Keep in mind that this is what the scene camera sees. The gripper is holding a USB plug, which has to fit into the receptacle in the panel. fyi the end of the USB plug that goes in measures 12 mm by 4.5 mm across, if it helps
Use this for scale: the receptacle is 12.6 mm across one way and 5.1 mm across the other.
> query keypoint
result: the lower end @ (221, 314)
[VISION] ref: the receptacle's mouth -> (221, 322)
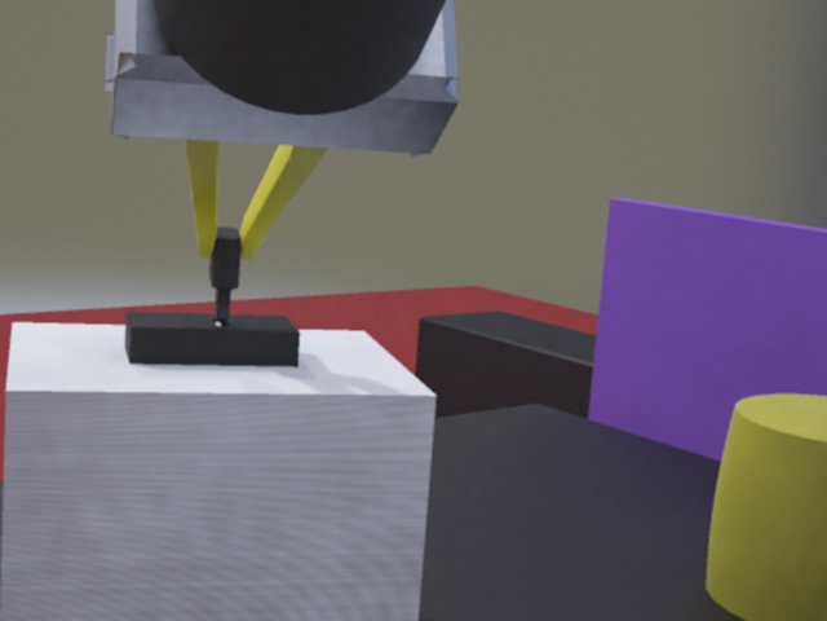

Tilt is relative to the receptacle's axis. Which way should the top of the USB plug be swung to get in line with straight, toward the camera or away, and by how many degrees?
Away from the camera, 6°
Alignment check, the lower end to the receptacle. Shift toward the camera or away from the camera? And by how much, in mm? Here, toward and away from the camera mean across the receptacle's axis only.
Can't tell exactly from this view: probably between 5 mm toward and 6 mm away. A closer look or another angle would help.
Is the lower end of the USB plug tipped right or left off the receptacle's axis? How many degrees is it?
0°
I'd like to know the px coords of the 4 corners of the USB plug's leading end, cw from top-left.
(214, 309), (226, 310), (229, 319), (216, 319)
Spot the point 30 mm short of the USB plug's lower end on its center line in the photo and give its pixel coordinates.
(226, 234)
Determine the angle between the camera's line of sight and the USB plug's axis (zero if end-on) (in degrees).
73°
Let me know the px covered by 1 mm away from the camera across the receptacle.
0.5
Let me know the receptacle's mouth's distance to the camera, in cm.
50.7 cm
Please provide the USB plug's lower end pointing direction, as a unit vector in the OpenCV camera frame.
[-0.10, 0.96, 0.27]
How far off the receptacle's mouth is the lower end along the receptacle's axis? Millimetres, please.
3 mm
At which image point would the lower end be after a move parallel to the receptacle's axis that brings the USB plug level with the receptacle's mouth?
(221, 322)
